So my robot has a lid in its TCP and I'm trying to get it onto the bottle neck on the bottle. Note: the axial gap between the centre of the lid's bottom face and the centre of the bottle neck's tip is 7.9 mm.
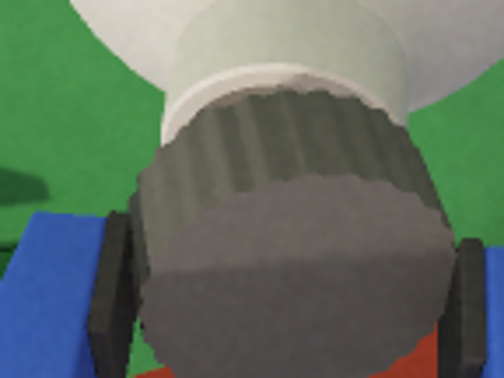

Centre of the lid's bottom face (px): x=278, y=213
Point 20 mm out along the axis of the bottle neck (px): x=269, y=301
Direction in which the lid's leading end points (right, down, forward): [-0.15, -0.71, 0.68]
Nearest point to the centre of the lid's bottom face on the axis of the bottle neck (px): x=277, y=210
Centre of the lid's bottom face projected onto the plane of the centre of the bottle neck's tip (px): x=282, y=159

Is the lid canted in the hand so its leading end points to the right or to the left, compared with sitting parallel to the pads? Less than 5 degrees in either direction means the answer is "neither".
Left

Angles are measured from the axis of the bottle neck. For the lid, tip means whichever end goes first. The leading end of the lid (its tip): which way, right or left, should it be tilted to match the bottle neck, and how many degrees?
Right, 13.7°

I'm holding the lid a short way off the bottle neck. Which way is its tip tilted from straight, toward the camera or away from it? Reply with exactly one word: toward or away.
away
